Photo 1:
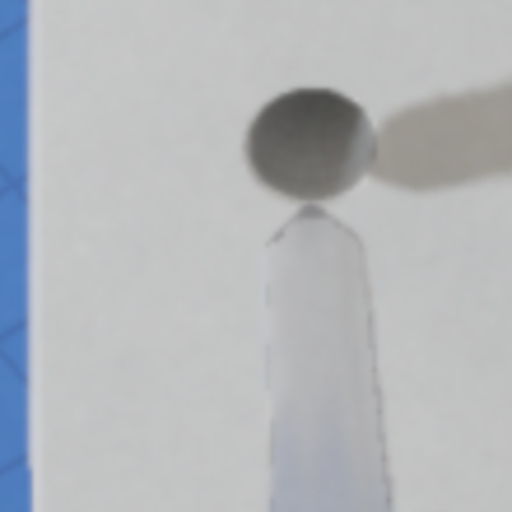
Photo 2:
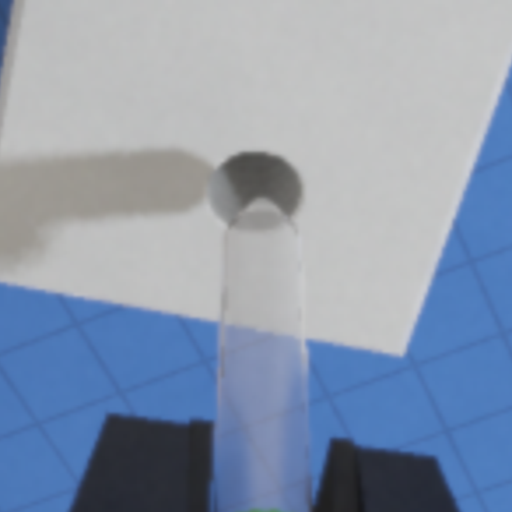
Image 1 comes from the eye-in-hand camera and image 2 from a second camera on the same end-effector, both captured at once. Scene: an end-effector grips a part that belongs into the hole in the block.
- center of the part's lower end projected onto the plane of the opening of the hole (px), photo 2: [260, 174]
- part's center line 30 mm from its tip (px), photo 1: [325, 431]
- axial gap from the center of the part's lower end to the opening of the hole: 6.7 mm
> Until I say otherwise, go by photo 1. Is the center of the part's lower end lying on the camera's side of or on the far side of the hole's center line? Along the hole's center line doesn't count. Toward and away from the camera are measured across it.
far side
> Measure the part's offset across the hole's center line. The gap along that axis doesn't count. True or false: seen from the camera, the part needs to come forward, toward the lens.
True
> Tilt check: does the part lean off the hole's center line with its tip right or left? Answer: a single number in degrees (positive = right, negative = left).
-1.4
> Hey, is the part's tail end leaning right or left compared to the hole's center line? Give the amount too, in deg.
right, 1.4°
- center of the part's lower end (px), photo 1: [311, 214]
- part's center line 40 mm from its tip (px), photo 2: [262, 433]
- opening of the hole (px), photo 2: [254, 194]
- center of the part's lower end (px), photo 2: [261, 205]
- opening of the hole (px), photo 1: [312, 147]
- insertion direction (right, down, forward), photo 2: [-0.04, -0.57, 0.82]
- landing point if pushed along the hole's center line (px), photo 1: [310, 174]
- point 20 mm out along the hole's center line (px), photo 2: [258, 292]
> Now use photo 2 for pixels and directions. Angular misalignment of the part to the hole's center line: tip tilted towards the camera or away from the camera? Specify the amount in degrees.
away, 0.4°
